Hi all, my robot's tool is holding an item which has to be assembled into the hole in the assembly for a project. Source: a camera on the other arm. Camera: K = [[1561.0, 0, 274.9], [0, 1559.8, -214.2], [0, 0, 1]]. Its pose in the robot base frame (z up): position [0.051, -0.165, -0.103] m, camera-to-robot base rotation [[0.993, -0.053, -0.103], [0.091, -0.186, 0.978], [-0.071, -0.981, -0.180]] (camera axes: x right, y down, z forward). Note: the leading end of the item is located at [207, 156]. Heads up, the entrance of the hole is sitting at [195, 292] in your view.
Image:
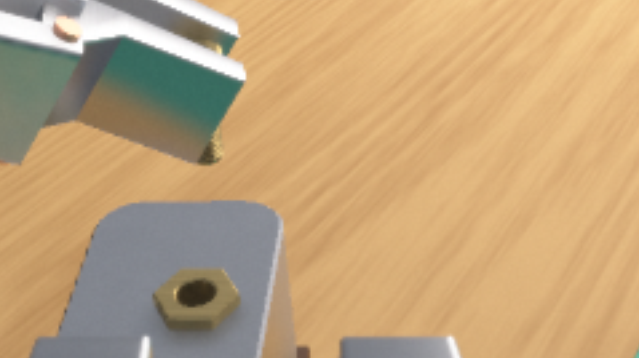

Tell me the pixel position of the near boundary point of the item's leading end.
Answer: [208, 166]

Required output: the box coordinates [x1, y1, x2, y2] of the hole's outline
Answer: [175, 279, 215, 305]

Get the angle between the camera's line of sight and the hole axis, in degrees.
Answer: 52 degrees

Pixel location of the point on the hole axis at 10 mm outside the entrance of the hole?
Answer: [189, 246]

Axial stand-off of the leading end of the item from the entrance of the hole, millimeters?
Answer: 27.4 mm

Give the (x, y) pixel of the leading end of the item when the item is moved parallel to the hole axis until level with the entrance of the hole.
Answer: [223, 284]

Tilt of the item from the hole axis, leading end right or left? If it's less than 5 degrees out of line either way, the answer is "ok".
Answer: ok

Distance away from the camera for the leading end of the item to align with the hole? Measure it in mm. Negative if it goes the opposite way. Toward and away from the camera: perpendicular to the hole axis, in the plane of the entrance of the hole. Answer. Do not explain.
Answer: -1.0

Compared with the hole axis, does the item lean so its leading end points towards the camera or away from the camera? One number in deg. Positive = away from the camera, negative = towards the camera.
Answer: 4

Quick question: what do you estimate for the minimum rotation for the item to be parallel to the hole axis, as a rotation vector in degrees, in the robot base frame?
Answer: [-3, -1, 0]

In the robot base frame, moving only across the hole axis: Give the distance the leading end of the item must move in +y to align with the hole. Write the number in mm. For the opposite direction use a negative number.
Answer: -1.9

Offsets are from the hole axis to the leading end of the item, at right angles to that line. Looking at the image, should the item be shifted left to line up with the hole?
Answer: Yes

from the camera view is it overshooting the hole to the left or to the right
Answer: to the right

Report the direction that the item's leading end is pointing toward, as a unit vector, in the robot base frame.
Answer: [-0.01, 0.23, -0.97]

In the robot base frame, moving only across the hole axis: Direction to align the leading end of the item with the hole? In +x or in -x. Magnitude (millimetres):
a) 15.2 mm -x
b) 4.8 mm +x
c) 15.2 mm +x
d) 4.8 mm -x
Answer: d
